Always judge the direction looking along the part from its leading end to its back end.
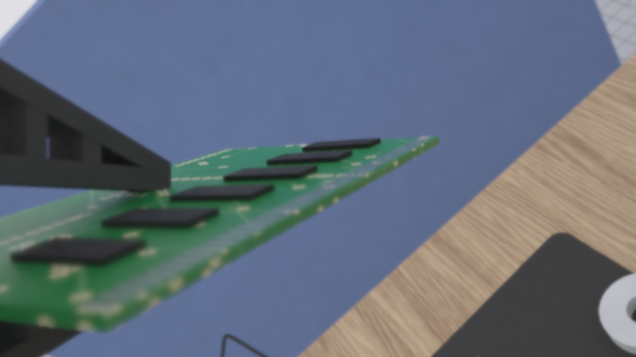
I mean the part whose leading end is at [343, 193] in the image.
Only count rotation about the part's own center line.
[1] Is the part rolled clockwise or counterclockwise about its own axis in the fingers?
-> counterclockwise
